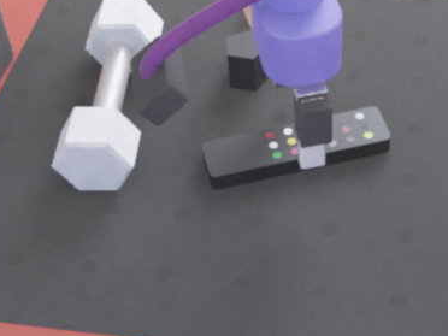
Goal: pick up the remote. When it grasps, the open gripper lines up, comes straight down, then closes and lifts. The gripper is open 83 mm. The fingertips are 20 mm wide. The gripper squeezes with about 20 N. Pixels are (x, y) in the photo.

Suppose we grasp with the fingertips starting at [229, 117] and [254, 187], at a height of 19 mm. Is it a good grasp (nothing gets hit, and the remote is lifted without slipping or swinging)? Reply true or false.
false
